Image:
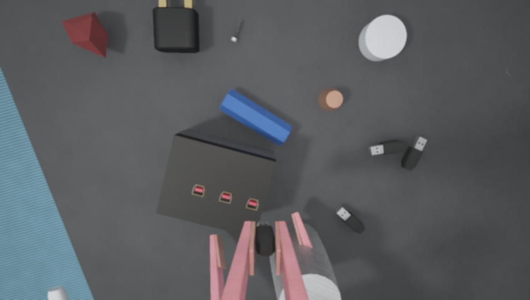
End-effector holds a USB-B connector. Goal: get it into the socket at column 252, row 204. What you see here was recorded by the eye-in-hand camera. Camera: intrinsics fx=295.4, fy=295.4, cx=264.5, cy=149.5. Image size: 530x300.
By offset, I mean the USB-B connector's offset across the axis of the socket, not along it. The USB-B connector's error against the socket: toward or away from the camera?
Away
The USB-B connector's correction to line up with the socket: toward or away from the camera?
Toward
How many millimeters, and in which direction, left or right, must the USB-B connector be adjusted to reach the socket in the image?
7.4 mm, left
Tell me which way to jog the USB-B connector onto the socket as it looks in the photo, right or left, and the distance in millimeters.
Left, 7.4 millimeters
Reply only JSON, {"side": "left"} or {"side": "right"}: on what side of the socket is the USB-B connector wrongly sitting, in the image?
{"side": "right"}
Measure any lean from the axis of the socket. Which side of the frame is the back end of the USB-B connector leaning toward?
Right
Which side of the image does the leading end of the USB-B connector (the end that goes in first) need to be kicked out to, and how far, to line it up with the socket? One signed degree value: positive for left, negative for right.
-3°
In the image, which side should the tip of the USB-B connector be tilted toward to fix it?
Right
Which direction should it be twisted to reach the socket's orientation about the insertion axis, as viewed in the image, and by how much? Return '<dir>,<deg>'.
clockwise,15
